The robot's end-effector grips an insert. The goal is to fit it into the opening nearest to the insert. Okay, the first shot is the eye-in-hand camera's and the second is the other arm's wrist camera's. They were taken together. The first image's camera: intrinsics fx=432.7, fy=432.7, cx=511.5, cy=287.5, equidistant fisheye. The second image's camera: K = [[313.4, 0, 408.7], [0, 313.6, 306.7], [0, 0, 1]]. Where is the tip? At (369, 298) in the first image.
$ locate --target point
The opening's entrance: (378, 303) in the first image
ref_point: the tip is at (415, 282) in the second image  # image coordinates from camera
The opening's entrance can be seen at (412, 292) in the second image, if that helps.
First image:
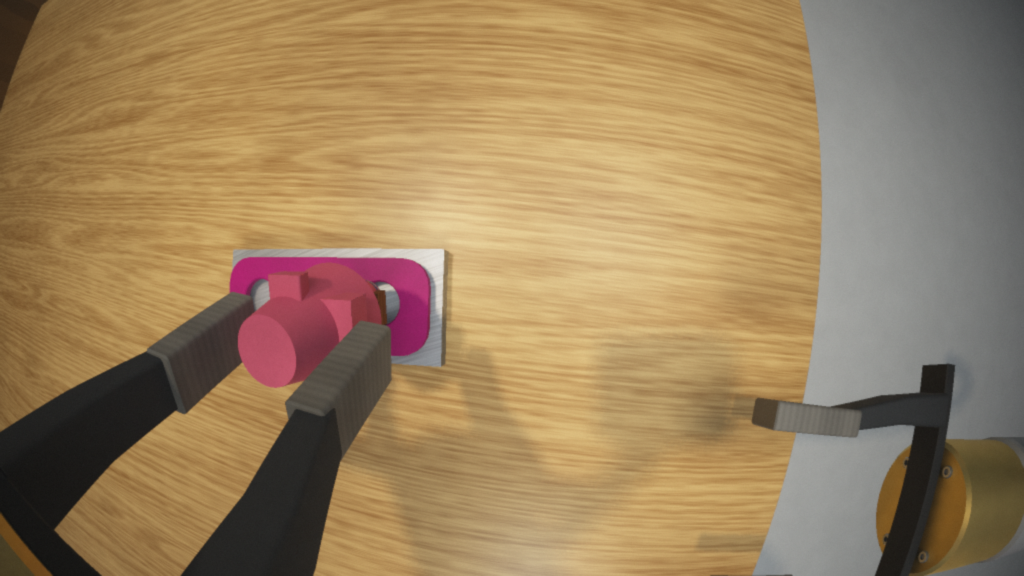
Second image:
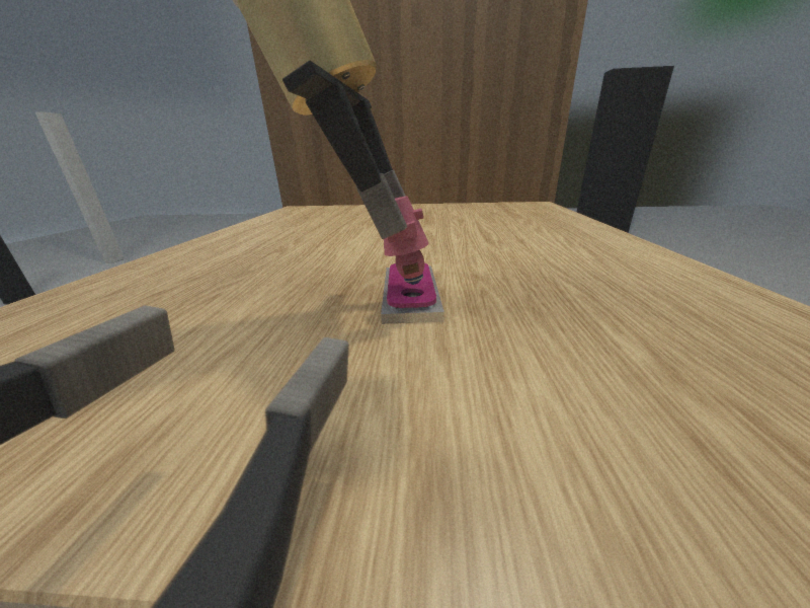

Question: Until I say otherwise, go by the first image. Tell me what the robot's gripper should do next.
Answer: Swing the insert's tail end 12° up in the image and 3° toward the camera, pivoting on its tip. Shift the insert 2.2 mm down in the image and 0.8 mm toward the camera. Then slide it straight in.
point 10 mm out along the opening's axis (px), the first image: (368, 304)
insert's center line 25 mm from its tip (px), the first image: (336, 314)
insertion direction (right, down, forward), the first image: [0.07, 0.02, 1.00]
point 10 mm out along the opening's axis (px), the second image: (412, 280)
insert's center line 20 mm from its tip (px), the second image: (408, 258)
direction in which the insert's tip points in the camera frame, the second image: [0.24, 0.89, 0.39]
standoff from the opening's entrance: 7.4 mm
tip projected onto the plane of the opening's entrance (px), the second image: (415, 291)
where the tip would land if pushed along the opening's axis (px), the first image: (376, 298)
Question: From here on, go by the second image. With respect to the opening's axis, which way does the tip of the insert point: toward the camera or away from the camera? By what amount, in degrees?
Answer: 2° toward
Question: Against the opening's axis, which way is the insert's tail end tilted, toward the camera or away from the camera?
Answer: away
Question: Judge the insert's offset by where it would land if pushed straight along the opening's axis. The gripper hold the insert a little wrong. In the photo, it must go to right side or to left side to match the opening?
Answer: Left side
